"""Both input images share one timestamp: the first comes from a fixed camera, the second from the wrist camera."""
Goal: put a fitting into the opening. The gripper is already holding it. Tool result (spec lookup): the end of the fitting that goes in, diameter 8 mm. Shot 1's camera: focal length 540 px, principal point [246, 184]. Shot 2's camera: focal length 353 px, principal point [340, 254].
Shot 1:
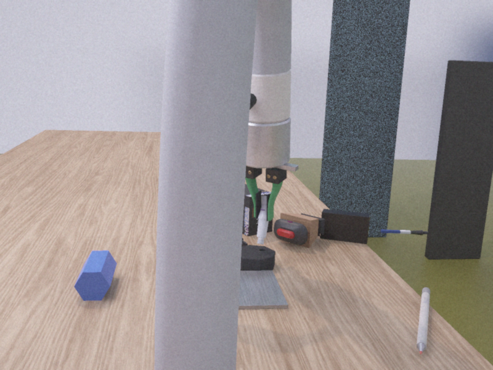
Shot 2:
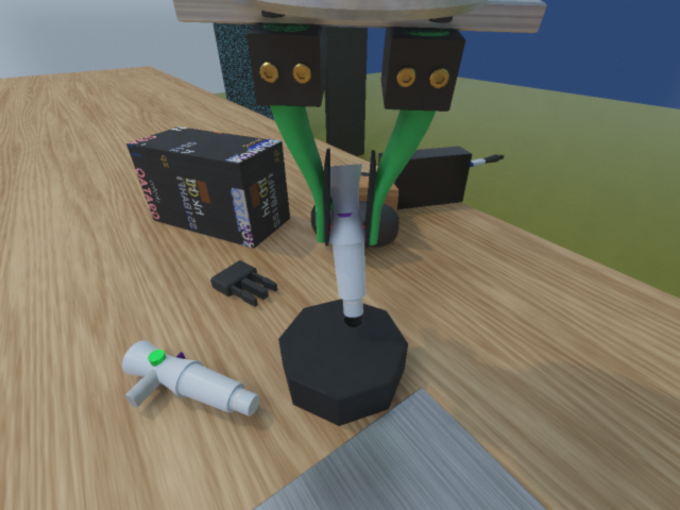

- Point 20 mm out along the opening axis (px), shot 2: [354, 285]
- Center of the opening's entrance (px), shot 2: [353, 320]
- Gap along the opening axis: 1.0 cm
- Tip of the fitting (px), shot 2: [353, 313]
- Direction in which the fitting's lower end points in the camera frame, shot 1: [-0.14, 0.98, -0.13]

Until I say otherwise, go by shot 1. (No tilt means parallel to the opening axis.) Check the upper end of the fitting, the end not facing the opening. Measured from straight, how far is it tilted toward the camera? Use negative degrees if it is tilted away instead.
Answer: -21°

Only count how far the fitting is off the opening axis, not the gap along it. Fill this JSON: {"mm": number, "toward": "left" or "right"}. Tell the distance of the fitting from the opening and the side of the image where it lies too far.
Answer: {"mm": 3, "toward": "left"}

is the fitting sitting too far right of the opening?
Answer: no
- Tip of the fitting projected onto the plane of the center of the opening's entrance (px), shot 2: [353, 329]
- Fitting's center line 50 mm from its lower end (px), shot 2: [344, 190]
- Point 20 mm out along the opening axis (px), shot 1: [263, 234]
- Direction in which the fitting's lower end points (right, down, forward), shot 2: [0.08, 0.97, 0.24]

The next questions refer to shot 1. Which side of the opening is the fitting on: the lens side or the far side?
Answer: the lens side

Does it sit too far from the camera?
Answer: No.
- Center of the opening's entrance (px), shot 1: [262, 250]
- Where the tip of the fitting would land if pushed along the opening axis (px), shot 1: [260, 251]
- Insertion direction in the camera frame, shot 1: [-0.04, 0.97, 0.22]
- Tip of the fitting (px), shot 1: [260, 243]
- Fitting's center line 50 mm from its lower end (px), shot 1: [265, 204]
